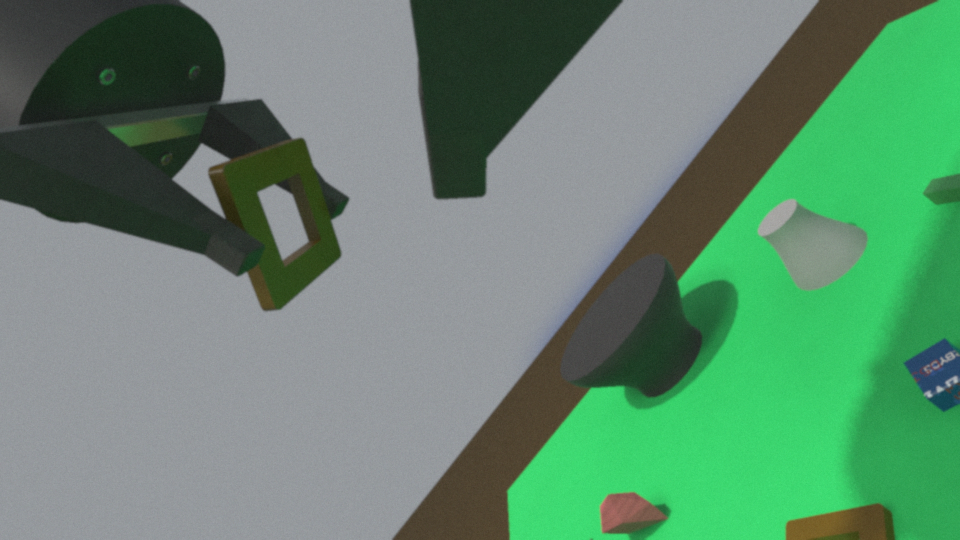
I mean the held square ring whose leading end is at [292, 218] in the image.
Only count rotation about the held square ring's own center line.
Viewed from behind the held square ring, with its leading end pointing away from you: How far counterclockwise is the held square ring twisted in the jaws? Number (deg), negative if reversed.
-2
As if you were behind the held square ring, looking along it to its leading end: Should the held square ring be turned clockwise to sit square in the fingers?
no
